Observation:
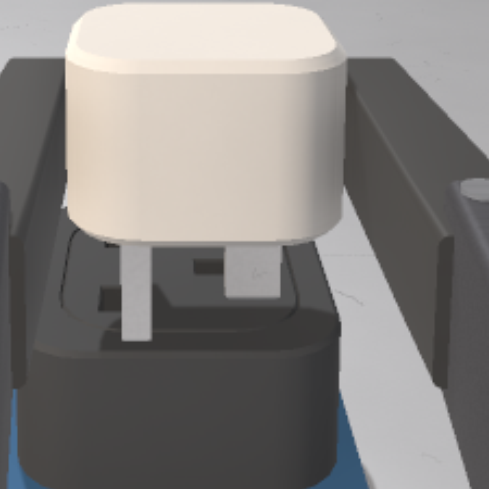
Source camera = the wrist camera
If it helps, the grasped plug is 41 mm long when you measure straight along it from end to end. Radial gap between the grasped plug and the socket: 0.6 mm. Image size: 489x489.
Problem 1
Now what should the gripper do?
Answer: Shift the grasped plug 3.6 mm left and 16.9 mm farther from the camera. Then guide it straight in.
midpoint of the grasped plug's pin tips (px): [201, 293]
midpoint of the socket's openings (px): [178, 266]
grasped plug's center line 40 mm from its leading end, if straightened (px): [203, 32]
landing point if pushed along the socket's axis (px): [201, 317]
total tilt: 0 degrees
